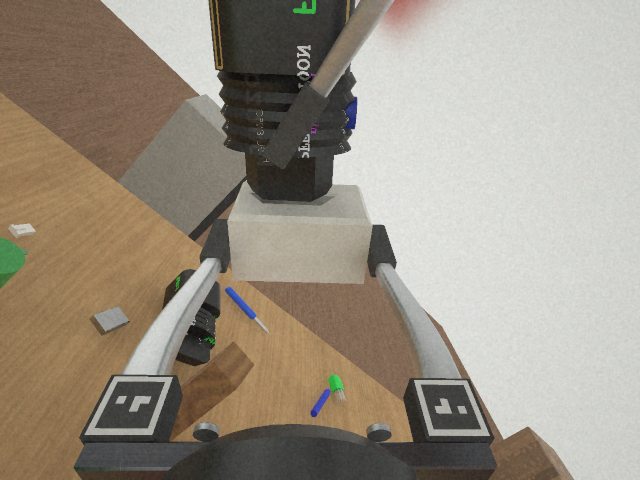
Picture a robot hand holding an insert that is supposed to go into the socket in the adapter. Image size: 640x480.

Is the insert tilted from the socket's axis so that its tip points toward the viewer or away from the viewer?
toward
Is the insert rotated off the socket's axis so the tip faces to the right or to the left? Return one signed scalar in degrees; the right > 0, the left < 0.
+1
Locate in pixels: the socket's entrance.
[292, 197]
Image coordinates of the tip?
[288, 196]
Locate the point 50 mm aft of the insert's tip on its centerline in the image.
[287, 73]
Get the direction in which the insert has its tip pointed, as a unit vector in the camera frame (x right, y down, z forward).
[-0.04, 0.87, 0.49]
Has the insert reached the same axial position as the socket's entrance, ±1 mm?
yes
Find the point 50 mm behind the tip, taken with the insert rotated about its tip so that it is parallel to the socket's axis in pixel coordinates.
[289, 73]
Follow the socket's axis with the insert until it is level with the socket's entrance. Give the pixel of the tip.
[288, 198]
